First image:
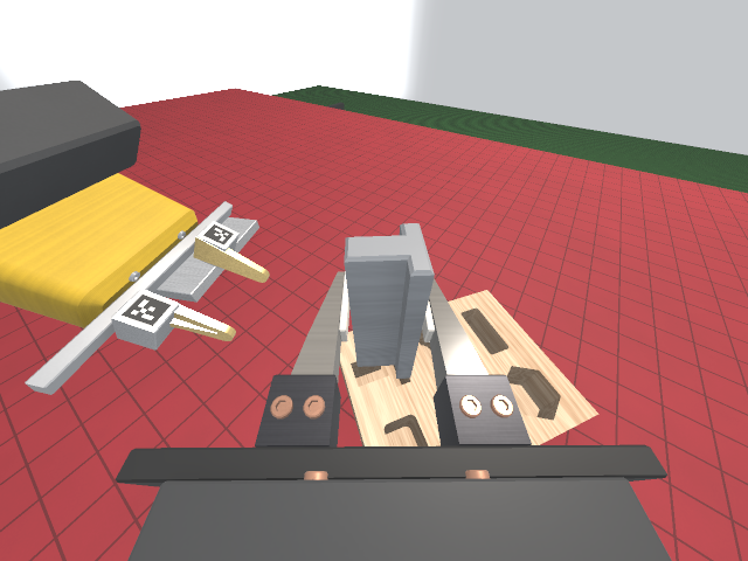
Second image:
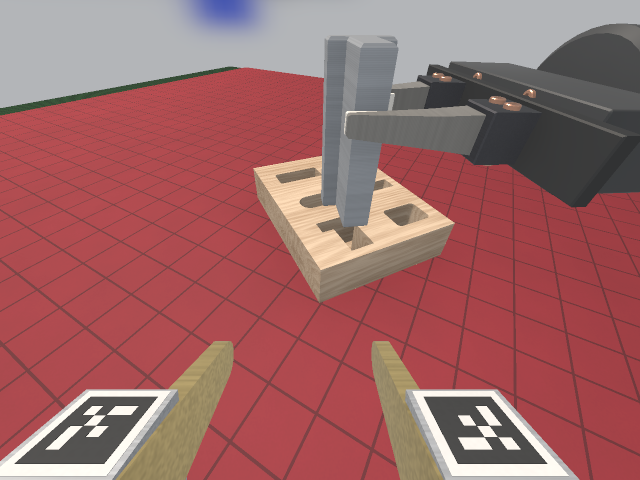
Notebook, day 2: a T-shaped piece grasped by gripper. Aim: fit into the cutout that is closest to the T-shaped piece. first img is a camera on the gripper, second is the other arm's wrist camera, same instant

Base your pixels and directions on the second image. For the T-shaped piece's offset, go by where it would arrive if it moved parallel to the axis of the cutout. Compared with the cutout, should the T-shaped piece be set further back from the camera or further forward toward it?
Further forward

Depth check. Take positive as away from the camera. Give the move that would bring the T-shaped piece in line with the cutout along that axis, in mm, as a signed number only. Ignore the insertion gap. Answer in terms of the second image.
-2

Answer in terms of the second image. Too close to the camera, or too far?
Too far.

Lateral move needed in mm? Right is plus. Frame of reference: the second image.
1 mm

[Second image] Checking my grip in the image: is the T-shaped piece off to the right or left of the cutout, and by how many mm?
Left, 1 mm

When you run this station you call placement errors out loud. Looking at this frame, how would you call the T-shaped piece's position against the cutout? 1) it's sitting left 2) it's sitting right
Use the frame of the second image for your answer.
1

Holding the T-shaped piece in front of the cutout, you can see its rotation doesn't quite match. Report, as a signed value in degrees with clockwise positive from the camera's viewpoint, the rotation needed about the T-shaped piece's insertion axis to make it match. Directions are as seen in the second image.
-18 degrees
